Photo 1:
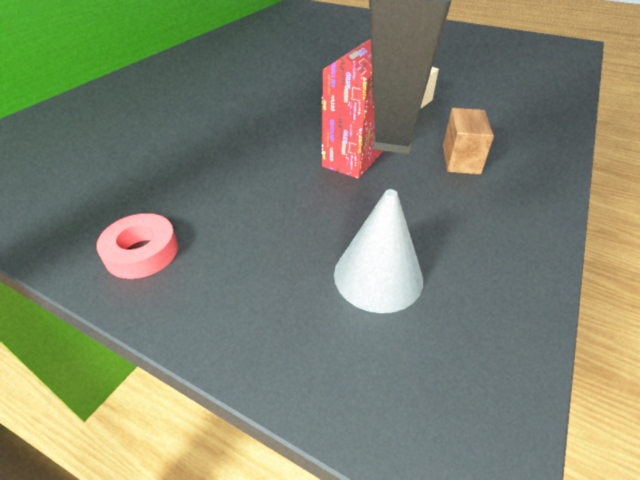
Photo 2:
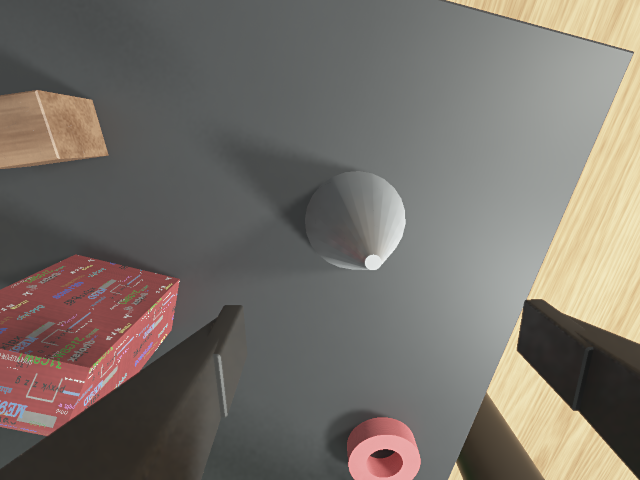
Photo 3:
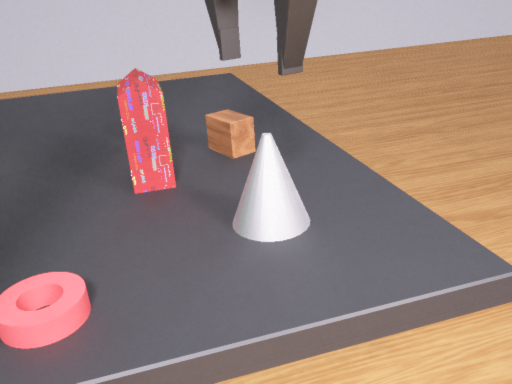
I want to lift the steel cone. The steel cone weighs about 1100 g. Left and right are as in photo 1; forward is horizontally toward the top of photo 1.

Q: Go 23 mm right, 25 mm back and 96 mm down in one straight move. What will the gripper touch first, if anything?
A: Nothing
